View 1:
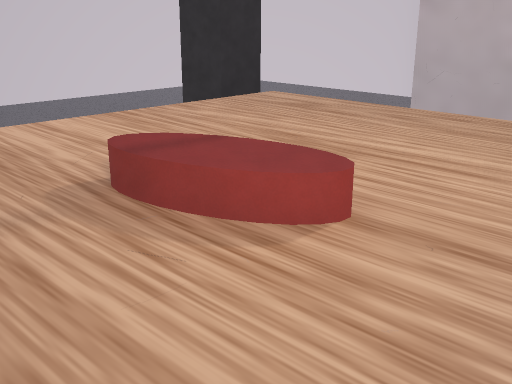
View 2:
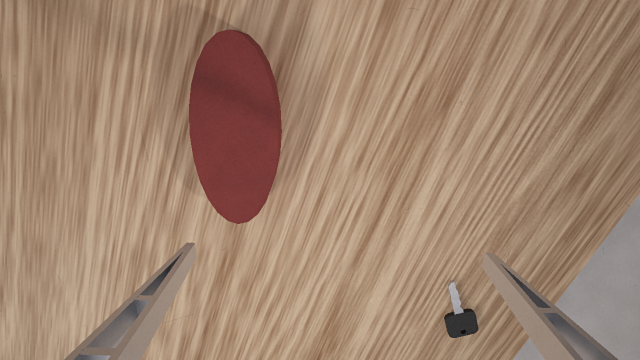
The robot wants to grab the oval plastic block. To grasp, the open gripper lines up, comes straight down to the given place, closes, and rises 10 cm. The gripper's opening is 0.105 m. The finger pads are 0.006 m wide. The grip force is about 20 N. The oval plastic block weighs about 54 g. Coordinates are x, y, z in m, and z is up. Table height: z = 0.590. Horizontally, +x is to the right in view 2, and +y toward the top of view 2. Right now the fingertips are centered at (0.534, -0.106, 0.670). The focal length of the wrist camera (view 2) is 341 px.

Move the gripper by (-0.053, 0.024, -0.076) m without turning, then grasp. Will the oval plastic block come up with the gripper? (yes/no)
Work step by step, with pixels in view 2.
Open fingertips: (139, 133) and (332, 140)
Their height above the table: 0.004 m
Way in: clear.
The fingers overlap it by 0.013 m from their tips.
Width at the pads: 0.044 m
Once gripped, the pads press on it head-on.
Weight: about 54 g
Center of mass: (237, 133), 0.004 m horizontally from the middle of where it's gripped
The pads can hold that.
Answer: yes

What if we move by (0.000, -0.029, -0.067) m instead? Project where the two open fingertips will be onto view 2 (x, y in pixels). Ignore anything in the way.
(242, 227) and (423, 233)

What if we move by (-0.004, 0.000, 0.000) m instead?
(186, 250) and (473, 259)

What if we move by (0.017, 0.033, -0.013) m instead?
(241, 151) and (529, 161)

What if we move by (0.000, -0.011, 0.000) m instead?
(199, 274) and (478, 283)

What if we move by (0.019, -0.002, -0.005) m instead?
(251, 247) and (527, 256)

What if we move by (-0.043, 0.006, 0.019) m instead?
(33, 267) and (375, 278)

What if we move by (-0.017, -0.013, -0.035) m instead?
(188, 230) and (410, 238)
